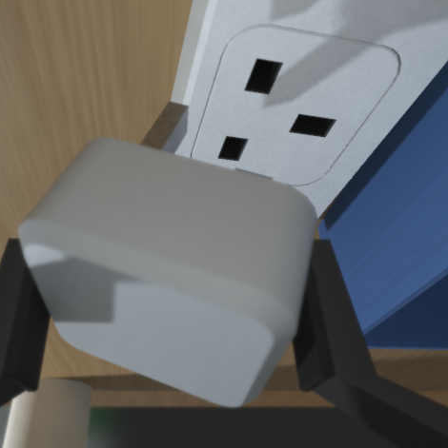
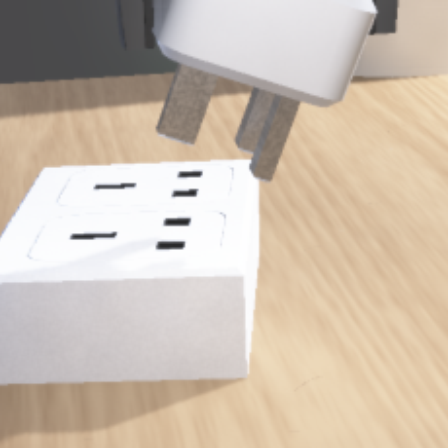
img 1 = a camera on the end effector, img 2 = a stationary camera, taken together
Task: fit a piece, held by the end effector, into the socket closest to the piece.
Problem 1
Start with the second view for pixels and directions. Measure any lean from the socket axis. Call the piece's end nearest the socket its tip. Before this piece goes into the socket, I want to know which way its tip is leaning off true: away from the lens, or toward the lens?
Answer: Away from the lens

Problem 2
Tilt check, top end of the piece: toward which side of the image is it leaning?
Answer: Right

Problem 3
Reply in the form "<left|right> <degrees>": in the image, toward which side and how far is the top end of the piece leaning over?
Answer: right 22

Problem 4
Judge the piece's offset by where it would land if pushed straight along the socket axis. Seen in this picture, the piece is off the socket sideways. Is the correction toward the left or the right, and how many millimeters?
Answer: Toward the left, 17.3 mm
